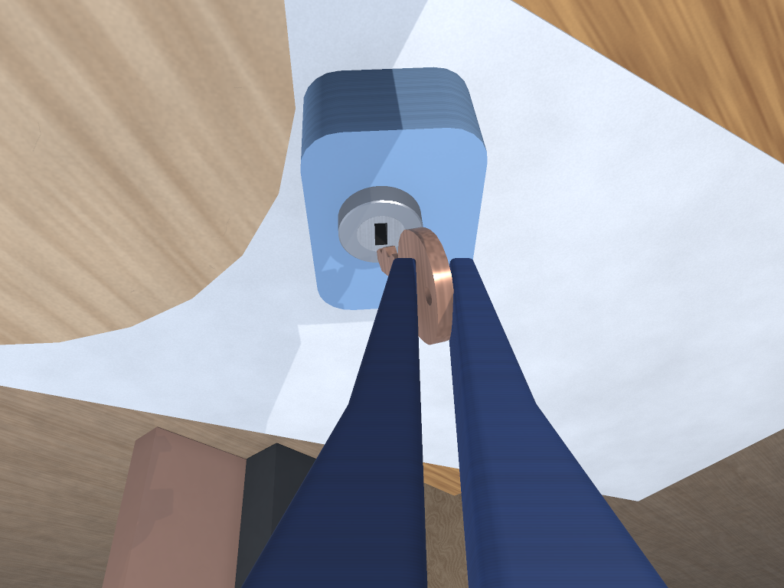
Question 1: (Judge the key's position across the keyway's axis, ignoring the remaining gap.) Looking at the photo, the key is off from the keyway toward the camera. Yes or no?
No

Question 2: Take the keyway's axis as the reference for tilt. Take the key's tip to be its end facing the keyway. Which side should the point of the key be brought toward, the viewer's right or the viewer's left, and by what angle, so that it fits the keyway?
The viewer's right, 15°

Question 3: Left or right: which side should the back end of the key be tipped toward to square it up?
Left

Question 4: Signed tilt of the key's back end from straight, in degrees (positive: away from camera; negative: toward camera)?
-32°

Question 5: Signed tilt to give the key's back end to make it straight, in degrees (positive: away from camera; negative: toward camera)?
+32°
